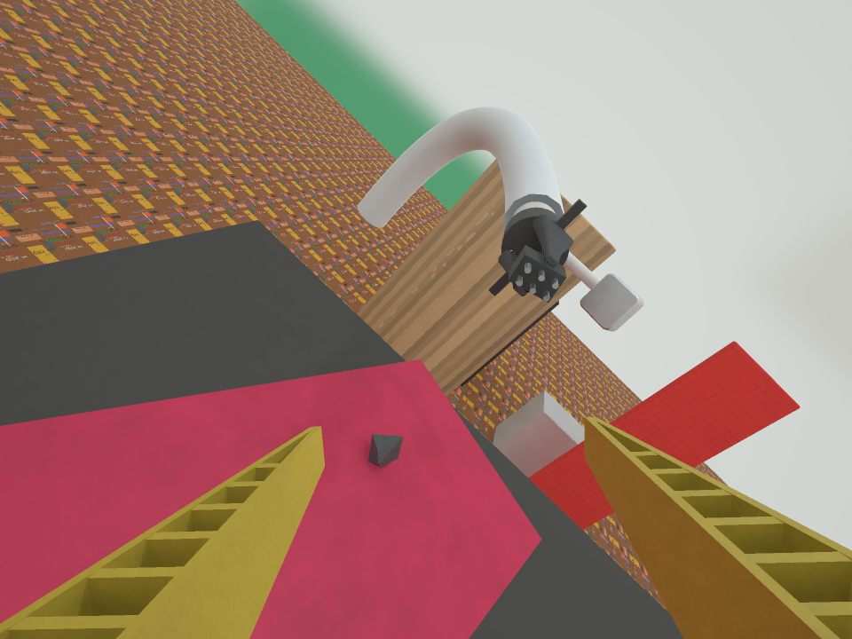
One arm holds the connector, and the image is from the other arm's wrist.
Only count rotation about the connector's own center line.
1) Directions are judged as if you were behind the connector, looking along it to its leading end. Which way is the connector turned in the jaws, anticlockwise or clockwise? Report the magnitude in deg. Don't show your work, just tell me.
12° clockwise
